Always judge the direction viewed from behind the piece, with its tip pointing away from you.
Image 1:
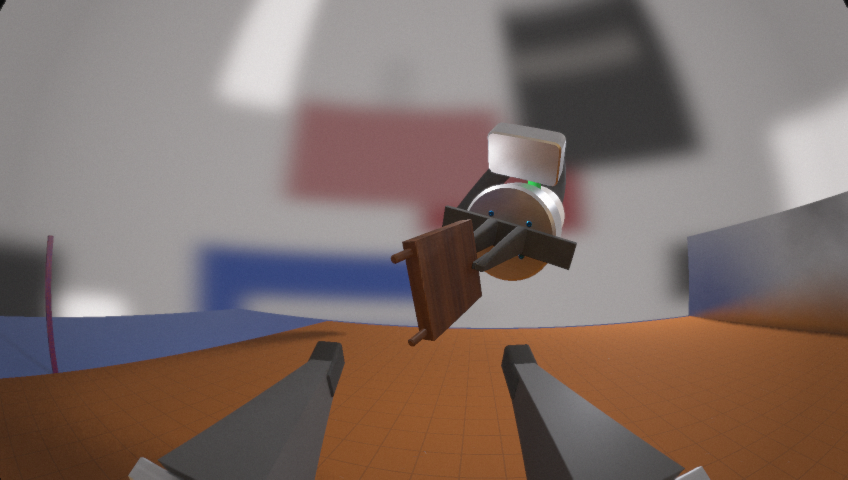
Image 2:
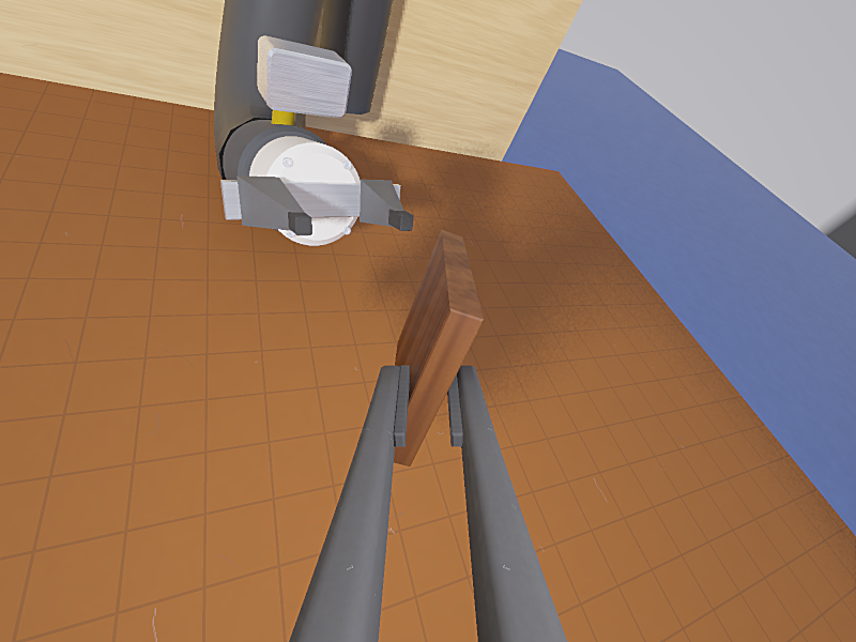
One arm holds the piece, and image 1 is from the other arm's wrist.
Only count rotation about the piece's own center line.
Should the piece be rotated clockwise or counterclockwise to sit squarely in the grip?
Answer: counterclockwise
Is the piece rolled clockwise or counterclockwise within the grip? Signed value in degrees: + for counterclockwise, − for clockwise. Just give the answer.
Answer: -20
